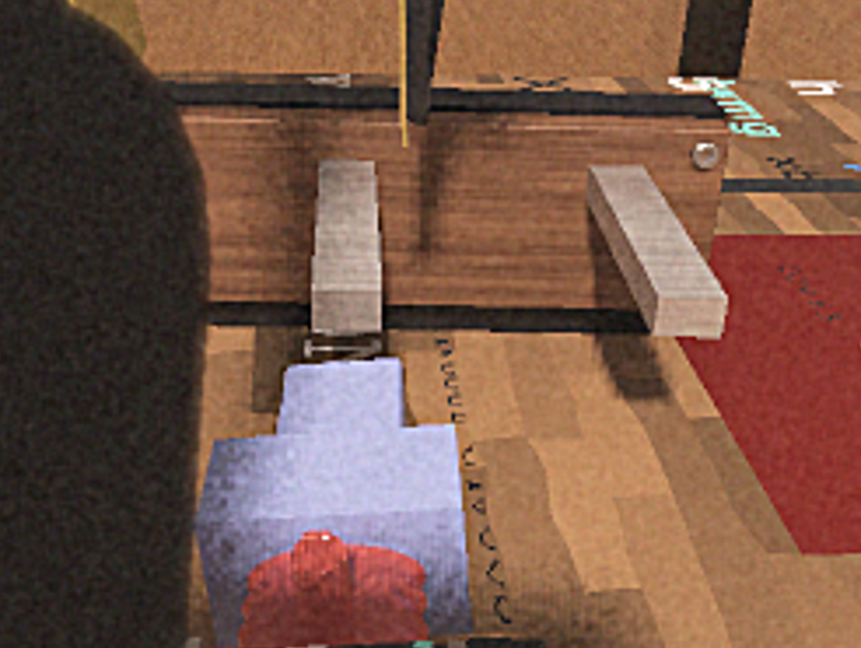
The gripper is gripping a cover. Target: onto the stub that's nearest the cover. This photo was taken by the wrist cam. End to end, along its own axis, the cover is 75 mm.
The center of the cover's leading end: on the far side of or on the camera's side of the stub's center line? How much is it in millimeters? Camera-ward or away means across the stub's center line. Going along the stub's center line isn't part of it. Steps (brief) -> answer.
Leading end at (347, 397), stub at (346, 310)
Gap along the axis ≈ 26.8 mm
Pushed straight on, it lands at (347, 300)
Its miss has a component of 10.3 px towards the camera
Scale that way ≈ 5.0 px/mm
Offset = 10.3 / 5.0 = 2.1 mm
Answer: 2.1 mm to the camera's side
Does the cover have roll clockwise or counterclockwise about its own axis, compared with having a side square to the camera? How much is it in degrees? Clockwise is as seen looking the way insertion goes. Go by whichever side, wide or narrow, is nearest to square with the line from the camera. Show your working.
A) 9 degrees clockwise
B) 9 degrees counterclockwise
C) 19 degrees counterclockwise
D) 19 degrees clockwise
Across its leading end, its midline runs from (291, 401) to (404, 393)
Square to the camera, that would run from (290, 393) to (404, 401)
So it's rolled about 9° counterclockwise
Answer: B
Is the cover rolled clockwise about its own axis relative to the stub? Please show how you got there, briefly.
Across its leading end, its midline runs from (291, 401) to (404, 393)
Matched to the stub, that would run from (290, 394) to (404, 399)
So it's rolled about 7° counterclockwise
Answer: No
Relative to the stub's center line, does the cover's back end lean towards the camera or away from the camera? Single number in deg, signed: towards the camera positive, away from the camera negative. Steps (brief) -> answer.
If it were straight, the cover would be seen about 37° from end-on
It's seen about 37° from end-on
Its back end leans 37 - 37 = 0°
Answer: 0
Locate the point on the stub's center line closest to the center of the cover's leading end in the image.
(346, 408)
